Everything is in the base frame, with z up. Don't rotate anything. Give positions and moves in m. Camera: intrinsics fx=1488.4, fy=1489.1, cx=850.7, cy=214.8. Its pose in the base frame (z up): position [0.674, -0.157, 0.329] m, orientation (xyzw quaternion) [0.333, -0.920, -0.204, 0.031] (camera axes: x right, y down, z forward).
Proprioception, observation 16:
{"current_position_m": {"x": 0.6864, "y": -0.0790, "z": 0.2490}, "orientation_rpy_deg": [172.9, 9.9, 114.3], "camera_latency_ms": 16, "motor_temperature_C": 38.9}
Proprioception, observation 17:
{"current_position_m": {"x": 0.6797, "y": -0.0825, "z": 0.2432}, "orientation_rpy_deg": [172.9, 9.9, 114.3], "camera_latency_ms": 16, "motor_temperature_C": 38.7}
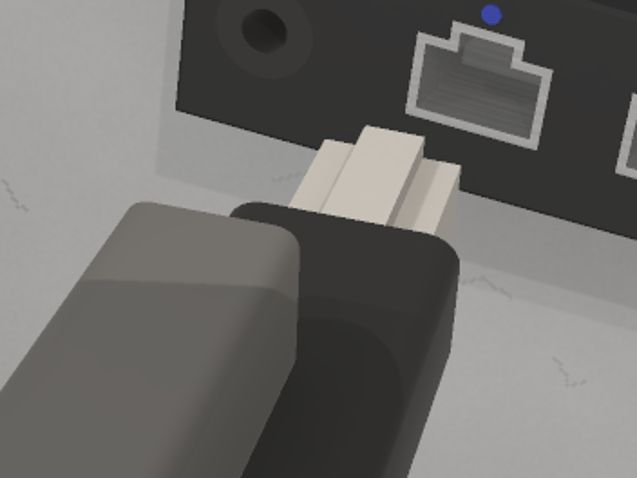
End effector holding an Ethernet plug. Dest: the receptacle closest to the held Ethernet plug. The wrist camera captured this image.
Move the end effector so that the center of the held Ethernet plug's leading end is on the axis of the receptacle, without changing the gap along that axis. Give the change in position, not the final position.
{"x": 0.0000, "y": -0.0002, "z": 0.0000}
